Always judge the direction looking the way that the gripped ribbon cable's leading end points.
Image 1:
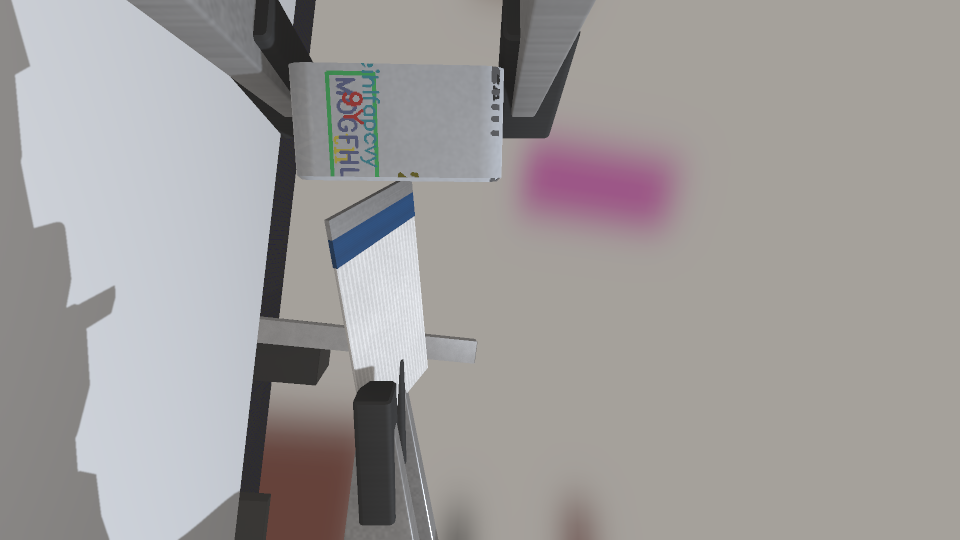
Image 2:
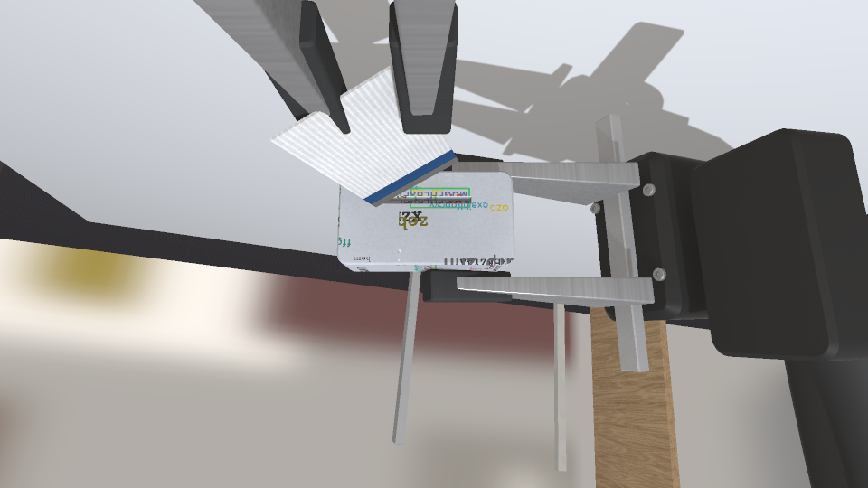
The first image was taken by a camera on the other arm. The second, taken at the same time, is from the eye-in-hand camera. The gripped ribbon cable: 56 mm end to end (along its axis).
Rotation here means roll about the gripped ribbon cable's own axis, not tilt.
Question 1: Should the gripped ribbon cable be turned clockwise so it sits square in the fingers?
yes
